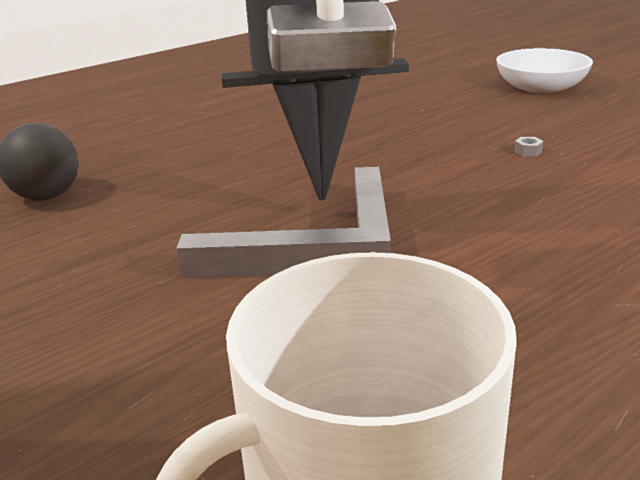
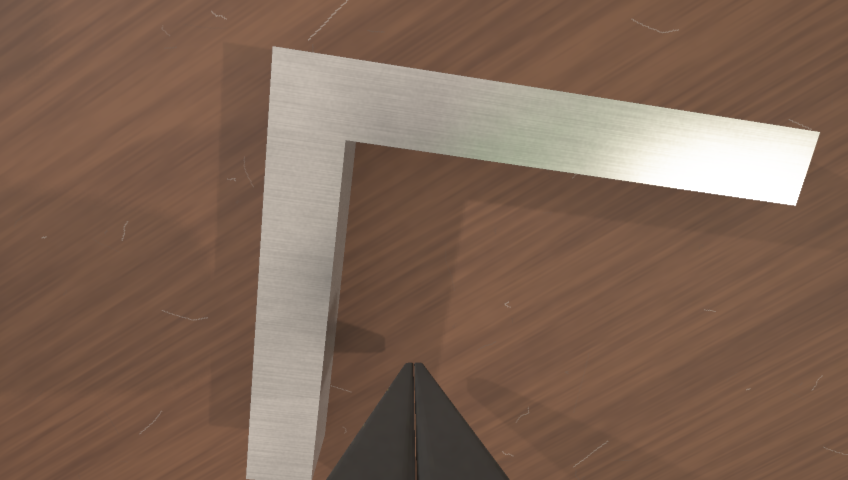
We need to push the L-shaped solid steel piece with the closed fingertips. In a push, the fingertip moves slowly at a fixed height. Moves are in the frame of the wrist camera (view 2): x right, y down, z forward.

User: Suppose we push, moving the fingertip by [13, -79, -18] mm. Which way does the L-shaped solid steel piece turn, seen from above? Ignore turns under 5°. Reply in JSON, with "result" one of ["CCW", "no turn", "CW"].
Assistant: {"result": "no turn"}

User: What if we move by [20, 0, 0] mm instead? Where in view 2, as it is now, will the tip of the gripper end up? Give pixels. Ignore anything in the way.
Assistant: [484, 370]

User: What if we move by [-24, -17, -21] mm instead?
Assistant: [309, 323]
